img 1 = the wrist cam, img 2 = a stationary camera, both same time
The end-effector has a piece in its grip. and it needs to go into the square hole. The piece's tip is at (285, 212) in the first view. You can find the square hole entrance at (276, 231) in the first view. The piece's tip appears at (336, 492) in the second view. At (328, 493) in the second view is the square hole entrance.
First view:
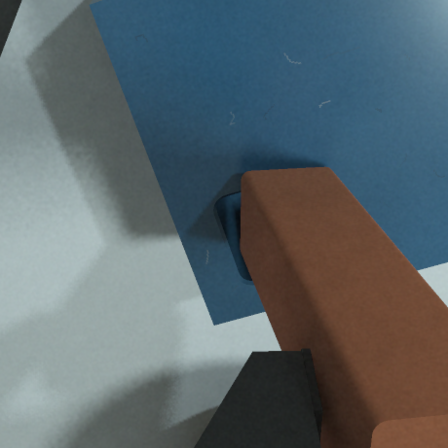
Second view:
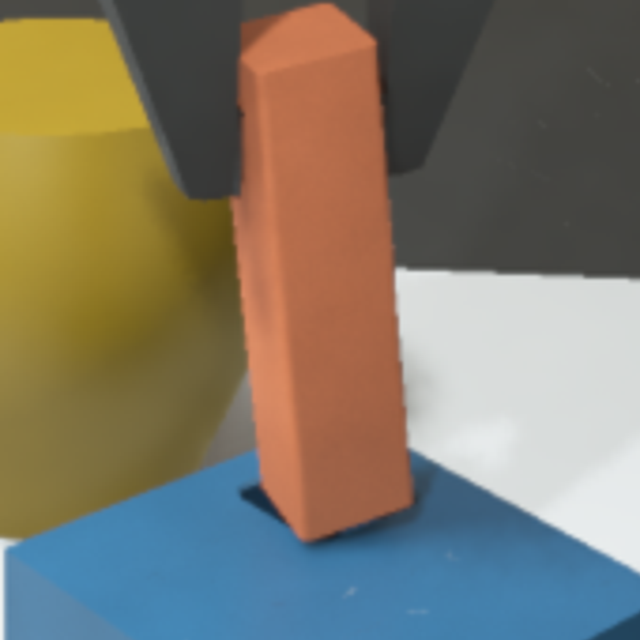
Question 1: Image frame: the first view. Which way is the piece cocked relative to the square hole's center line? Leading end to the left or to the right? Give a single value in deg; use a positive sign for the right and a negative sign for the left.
-9
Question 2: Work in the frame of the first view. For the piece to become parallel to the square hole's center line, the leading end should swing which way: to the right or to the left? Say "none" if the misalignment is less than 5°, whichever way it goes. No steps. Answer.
right
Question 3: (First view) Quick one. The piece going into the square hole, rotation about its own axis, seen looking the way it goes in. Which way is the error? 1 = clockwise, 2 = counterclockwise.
1
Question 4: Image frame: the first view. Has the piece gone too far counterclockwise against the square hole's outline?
No
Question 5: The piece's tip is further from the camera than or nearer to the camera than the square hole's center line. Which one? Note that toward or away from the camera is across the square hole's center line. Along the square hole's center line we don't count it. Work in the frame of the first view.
nearer
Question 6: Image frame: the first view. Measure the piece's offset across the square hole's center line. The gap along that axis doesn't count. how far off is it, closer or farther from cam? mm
closer, 6 mm
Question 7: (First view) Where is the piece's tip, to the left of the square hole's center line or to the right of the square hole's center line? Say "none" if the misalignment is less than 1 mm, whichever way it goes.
right
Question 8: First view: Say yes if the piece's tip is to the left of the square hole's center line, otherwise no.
no
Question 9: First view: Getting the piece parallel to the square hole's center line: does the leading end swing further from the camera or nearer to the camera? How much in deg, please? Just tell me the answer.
nearer, 1°
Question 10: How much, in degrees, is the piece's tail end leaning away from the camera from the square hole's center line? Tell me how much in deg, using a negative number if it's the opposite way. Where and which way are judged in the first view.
-1
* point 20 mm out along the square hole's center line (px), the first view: (284, 274)
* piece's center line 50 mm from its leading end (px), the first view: (356, 330)
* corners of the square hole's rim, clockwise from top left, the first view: (213, 201), (312, 172), (337, 259), (242, 285)
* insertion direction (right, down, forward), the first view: [0.00, -0.46, 0.89]
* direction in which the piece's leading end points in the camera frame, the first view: [-0.14, -0.41, 0.90]
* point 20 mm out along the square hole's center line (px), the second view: (332, 388)
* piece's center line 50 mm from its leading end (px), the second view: (312, 232)
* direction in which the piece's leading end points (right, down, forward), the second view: [0.04, 0.94, 0.32]
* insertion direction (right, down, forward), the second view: [-0.06, 0.97, 0.22]
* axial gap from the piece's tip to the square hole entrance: 4 mm
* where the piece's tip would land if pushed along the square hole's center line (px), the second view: (336, 513)
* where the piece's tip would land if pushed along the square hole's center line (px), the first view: (284, 204)
